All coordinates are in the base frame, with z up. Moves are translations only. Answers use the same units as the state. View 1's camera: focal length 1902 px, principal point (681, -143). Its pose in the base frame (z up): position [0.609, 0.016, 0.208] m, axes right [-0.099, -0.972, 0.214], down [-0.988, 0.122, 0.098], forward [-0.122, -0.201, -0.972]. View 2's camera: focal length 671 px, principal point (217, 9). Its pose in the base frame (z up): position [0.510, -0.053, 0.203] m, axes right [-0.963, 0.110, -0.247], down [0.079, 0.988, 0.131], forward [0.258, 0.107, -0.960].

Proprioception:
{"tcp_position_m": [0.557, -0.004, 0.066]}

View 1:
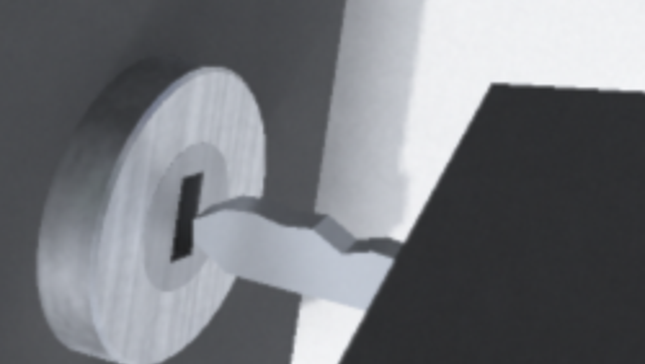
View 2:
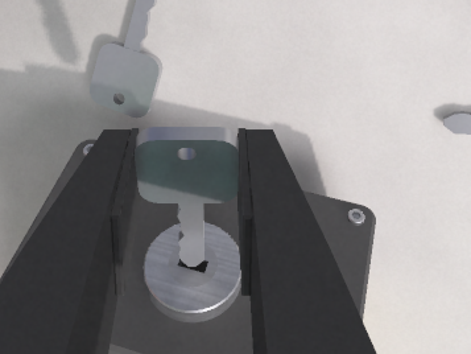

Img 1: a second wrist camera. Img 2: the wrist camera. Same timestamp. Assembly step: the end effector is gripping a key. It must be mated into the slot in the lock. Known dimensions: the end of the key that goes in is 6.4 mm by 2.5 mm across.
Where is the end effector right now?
[0.557, -0.004, 0.066]
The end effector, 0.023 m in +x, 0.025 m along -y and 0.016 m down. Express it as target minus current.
[0.023, -0.025, -0.016]
